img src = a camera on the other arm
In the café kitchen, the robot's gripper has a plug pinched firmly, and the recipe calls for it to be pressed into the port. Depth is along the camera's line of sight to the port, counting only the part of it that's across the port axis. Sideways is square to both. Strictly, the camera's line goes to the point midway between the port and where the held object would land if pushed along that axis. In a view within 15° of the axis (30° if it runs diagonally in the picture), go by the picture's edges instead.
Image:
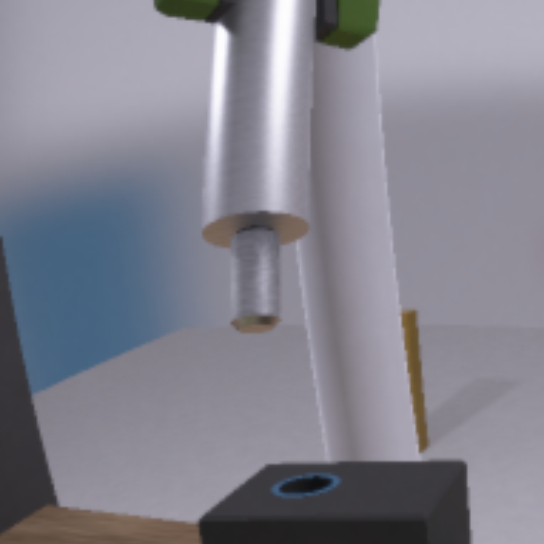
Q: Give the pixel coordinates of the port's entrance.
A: (305, 485)
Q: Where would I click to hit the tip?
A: (256, 329)
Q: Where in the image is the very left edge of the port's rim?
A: (278, 489)
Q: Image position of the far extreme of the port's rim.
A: (304, 477)
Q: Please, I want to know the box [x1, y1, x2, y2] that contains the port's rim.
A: [278, 476, 333, 494]
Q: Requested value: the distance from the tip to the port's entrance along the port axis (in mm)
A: 17.5 mm
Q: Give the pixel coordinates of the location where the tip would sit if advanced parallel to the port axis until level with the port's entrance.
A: (273, 486)
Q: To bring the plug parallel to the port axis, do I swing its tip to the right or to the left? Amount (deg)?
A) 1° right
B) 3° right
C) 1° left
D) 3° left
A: B
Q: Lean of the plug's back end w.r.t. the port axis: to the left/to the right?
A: right
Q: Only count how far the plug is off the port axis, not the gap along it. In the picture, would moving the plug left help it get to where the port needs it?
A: No
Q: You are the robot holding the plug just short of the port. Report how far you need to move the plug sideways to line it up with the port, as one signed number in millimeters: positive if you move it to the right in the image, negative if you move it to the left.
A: +3.5 mm
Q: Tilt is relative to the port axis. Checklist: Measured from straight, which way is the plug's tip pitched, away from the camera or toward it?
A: The tip is pitched 21° toward the camera.
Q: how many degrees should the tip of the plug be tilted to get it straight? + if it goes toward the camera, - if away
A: -21°
